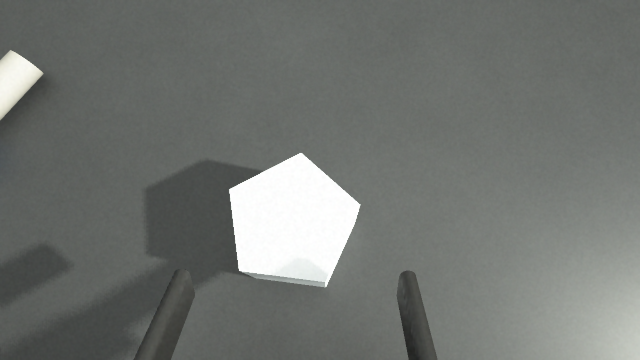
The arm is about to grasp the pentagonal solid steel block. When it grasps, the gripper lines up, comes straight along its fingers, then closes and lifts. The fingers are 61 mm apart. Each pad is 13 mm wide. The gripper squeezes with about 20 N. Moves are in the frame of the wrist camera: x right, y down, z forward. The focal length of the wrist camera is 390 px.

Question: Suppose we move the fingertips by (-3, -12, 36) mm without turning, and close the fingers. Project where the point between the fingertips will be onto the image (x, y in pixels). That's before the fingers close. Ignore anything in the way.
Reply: (293, 227)

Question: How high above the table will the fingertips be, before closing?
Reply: 20 mm

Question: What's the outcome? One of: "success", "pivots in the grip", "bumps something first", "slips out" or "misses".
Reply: success

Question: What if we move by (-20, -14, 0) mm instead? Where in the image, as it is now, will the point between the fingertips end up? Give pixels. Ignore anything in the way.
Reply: (228, 236)

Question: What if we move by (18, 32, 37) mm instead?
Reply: (346, 340)

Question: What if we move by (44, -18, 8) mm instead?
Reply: (434, 218)

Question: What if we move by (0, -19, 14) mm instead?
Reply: (297, 215)

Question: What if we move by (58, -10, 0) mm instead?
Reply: (487, 247)

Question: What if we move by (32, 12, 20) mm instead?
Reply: (389, 302)
